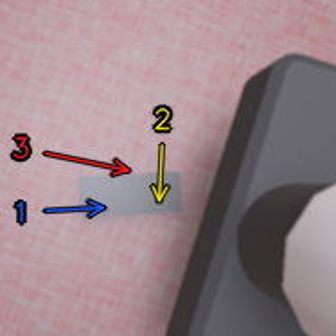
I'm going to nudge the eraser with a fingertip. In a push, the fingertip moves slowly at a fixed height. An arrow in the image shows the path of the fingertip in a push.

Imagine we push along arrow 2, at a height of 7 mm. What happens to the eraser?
It slides, and turns clockwise by about 40° (seen from above).

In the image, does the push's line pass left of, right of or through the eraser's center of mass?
Right of it

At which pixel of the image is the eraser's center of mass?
(129, 193)

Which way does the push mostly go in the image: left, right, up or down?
down

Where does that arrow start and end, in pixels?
From (162, 144) to (159, 200)
